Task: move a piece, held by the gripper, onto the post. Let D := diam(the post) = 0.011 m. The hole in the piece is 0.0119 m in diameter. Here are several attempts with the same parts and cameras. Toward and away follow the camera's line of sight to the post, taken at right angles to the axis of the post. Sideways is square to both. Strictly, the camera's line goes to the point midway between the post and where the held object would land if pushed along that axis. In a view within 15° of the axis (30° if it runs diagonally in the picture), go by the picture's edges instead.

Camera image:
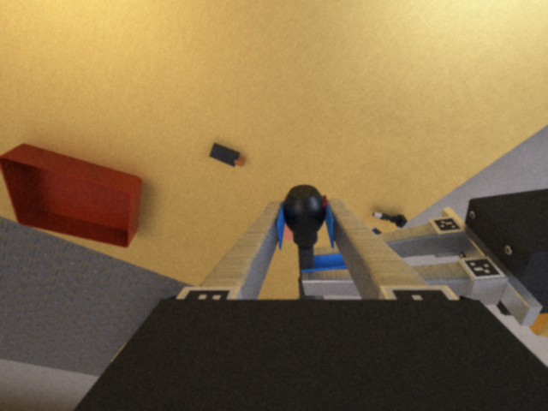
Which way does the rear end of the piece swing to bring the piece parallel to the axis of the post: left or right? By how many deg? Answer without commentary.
0°
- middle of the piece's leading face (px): (305, 238)
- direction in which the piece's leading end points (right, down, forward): [0.10, 0.84, 0.54]

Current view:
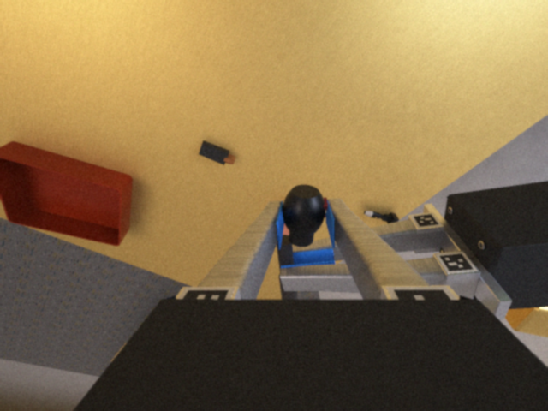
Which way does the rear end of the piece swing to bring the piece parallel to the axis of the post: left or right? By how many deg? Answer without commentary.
left, 7°
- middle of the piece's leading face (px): (300, 238)
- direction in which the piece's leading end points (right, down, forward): [-0.01, 0.84, 0.54]

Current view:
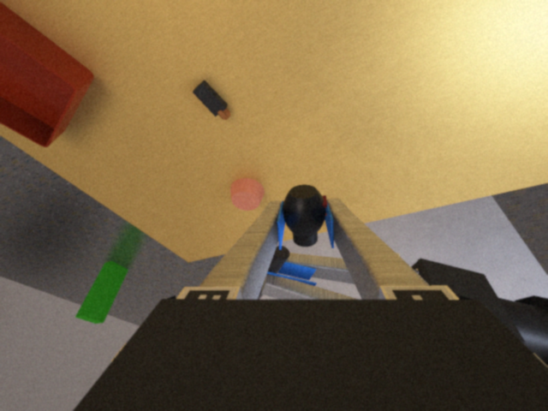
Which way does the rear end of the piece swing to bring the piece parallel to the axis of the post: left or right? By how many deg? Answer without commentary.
right, 29°
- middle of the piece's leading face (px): (305, 238)
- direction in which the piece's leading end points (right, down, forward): [0.10, 0.84, 0.54]

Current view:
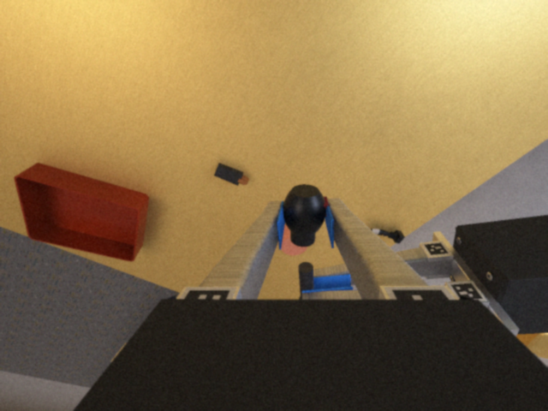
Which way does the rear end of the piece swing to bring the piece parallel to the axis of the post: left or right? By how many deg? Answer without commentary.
left, 5°
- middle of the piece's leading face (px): (302, 239)
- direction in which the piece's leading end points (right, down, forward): [0.02, 0.85, 0.52]

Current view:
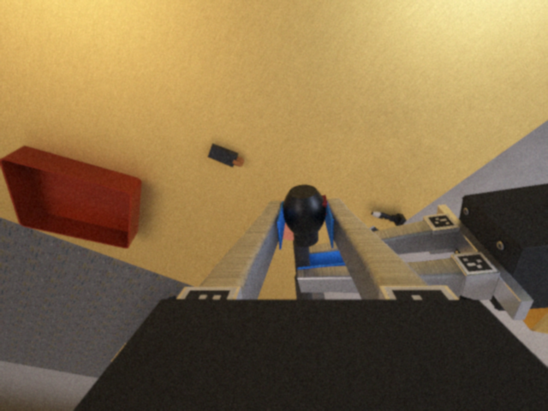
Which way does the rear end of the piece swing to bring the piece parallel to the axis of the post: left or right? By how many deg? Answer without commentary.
right, 1°
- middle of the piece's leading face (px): (306, 238)
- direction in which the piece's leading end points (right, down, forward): [0.12, 0.84, 0.53]

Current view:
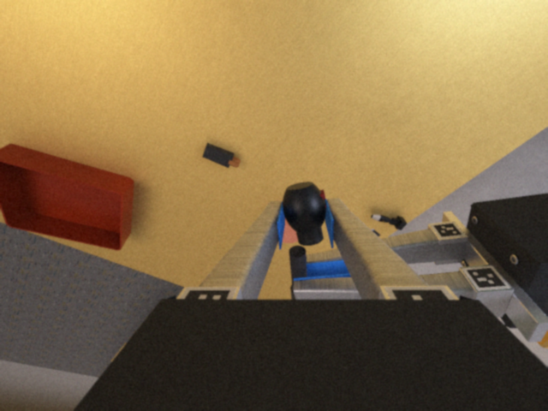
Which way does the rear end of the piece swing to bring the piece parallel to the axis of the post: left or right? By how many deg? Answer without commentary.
right, 9°
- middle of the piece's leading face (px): (310, 239)
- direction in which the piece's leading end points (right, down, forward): [0.23, 0.93, 0.27]

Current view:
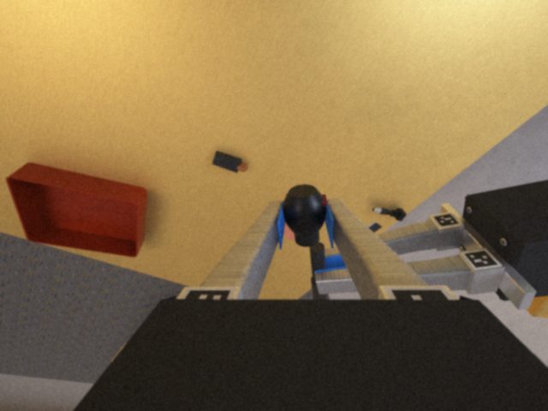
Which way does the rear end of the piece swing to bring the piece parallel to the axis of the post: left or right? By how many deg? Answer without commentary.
0°
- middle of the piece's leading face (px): (307, 239)
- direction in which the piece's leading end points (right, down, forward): [0.14, 0.85, 0.51]

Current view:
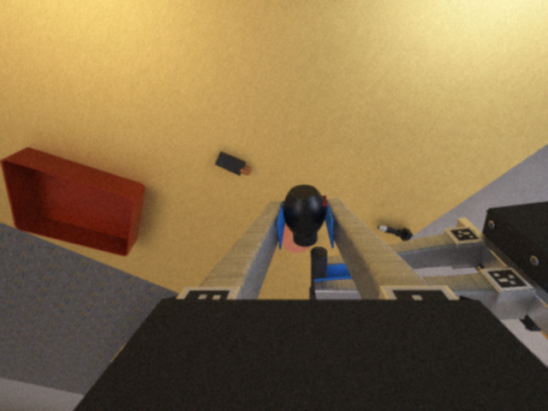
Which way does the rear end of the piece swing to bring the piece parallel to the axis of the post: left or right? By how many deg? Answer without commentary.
right, 1°
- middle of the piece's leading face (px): (305, 238)
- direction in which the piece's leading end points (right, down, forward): [0.10, 0.84, 0.54]
